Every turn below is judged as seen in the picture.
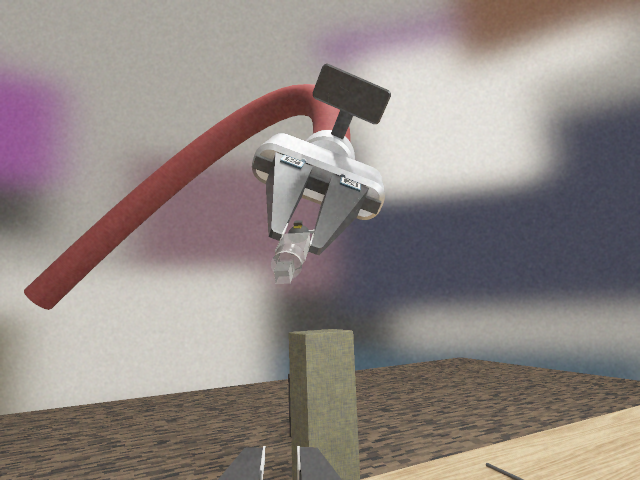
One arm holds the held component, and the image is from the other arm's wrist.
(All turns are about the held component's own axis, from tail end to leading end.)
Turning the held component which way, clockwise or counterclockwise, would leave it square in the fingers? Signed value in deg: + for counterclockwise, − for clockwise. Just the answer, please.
-25
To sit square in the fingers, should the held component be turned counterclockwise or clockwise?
Clockwise
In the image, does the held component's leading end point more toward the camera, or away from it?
Toward
